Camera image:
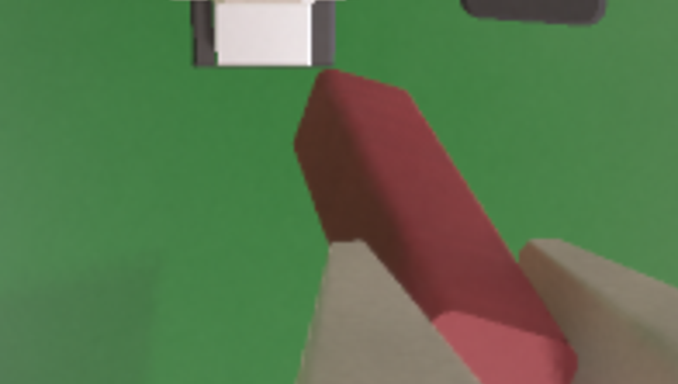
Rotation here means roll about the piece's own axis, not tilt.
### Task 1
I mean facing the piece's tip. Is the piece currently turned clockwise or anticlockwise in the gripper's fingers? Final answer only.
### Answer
Anticlockwise

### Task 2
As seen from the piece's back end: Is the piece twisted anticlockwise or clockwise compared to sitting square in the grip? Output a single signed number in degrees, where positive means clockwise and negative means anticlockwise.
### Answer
15.5

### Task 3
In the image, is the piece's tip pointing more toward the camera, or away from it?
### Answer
Away

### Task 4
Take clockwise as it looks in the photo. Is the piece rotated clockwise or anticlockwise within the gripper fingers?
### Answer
Clockwise
